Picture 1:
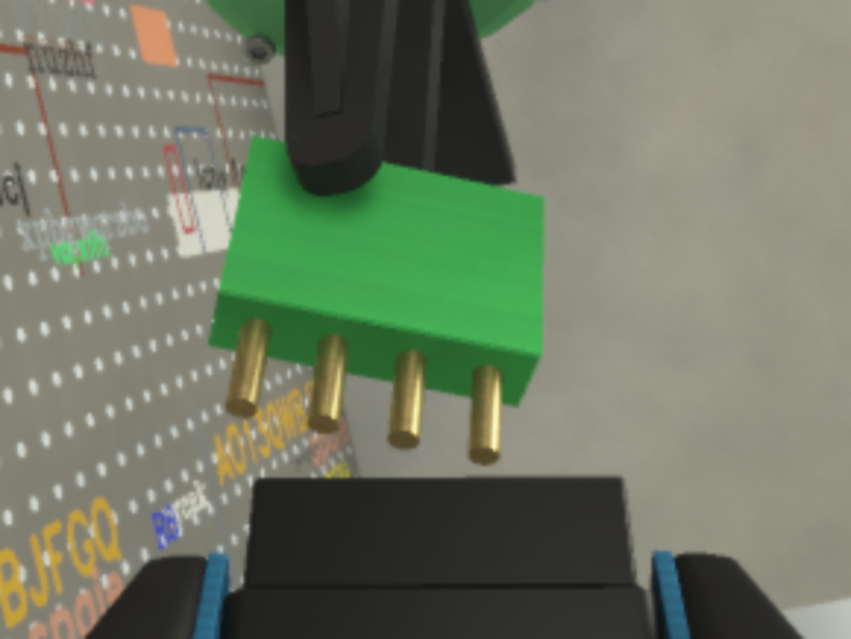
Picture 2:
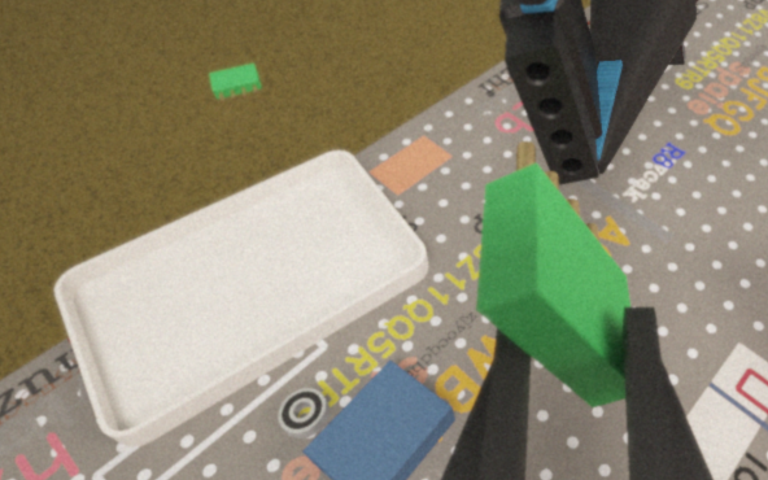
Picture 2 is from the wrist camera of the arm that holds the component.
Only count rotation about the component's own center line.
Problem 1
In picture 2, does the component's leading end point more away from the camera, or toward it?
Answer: Away
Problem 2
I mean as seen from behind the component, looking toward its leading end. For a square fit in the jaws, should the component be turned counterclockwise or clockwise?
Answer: Clockwise
